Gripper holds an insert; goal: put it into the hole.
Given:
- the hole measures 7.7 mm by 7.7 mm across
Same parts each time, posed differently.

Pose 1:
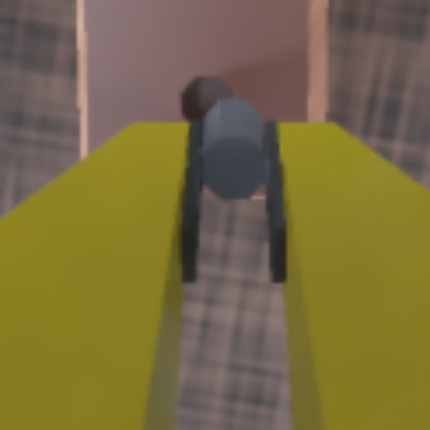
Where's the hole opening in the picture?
(208,105)
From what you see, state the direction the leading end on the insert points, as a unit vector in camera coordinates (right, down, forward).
[0.00, -0.21, 0.98]
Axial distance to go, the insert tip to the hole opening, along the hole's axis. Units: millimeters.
Unclear from nearly end-on: probably 2 to 21 mm. A look from the side would settle it.

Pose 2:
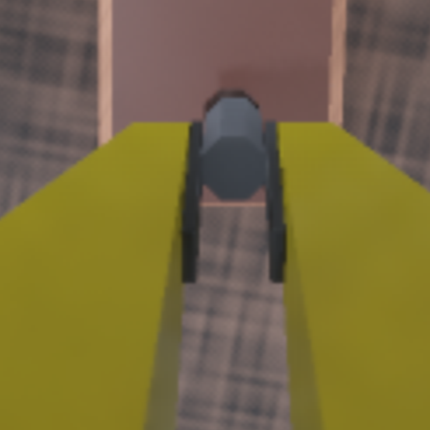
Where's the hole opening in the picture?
(231,116)
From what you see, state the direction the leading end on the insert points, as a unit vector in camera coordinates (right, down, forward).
[0.00, -0.21, 0.98]
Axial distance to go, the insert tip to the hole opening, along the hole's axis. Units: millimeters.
Unclear from nearly end-on: probably 5 to 25 mm. A look from the side would settle it.

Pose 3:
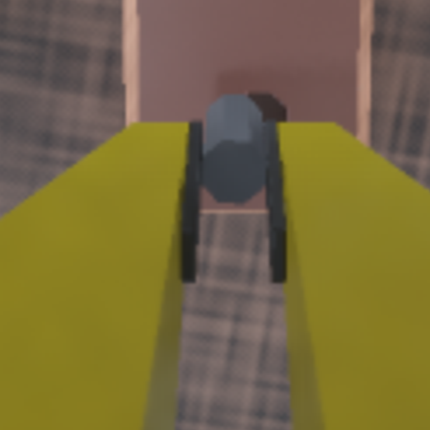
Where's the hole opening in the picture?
(259,120)
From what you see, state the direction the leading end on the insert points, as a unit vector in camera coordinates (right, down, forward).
[0.00, -0.24, 0.97]
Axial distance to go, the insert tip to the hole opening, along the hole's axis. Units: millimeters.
Unclear from nearly end-on: probably 4 to 23 mm. A look from the side would settle it.

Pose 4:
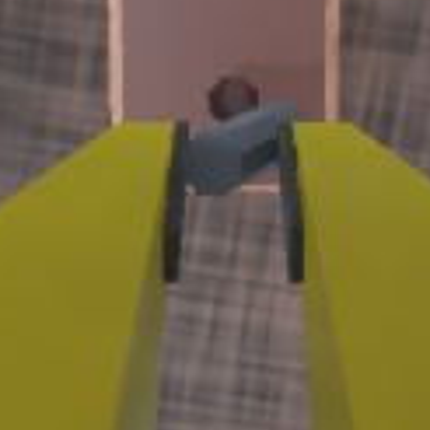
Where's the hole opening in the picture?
(233,102)
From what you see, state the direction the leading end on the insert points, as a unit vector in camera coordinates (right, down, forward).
[0.34, -0.18, 0.93]
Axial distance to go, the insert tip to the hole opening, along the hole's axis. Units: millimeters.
Unclear from nearly end-on: probably 19 to 40 mm. A look from the side would settle it.

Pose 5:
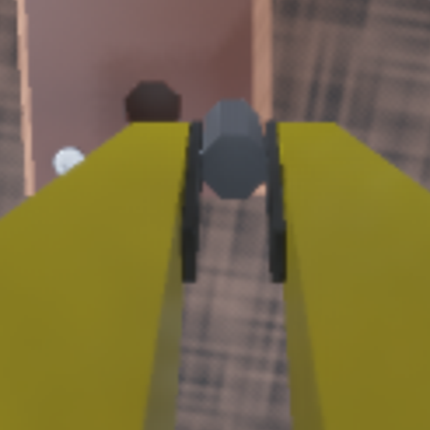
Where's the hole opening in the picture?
(152,109)
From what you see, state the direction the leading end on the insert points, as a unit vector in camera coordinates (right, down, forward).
[-0.01, -0.19, 0.98]
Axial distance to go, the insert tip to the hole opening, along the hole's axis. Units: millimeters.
Unclear from nearly end-on: probably 1 to 20 mm. A look from the side would settle it.

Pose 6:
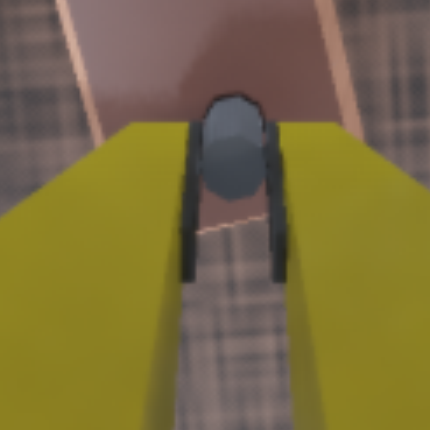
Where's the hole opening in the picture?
(233,123)
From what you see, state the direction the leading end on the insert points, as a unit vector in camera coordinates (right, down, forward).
[0.00, -0.21, 0.98]
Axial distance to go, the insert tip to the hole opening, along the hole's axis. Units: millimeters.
Unclear from nearly end-on: probably 0 to 8 mm. A look from the side would settle it.

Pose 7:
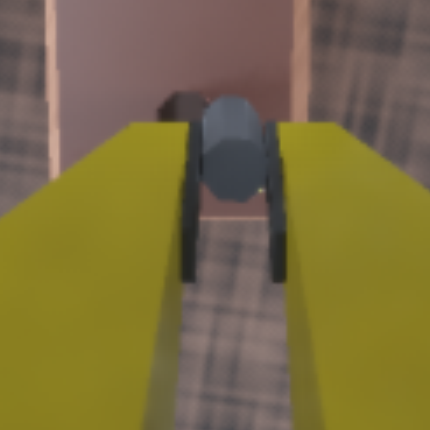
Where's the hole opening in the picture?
(186,122)
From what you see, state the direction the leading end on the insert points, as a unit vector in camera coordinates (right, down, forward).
[-0.02, -0.23, 0.97]
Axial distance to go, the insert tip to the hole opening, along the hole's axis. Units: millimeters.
Unclear from nearly end-on: probably 0 to 11 mm. A look from the side would settle it.

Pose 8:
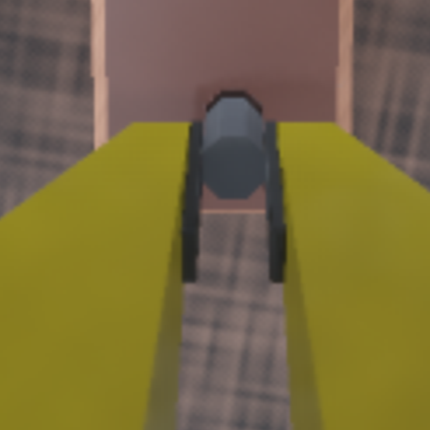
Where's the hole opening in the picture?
(233,118)
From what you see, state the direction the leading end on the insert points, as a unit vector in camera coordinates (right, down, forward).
[0.00, -0.21, 0.98]
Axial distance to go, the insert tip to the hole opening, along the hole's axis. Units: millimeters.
Unclear from nearly end-on: probably 0 to 14 mm. A look from the side would settle it.
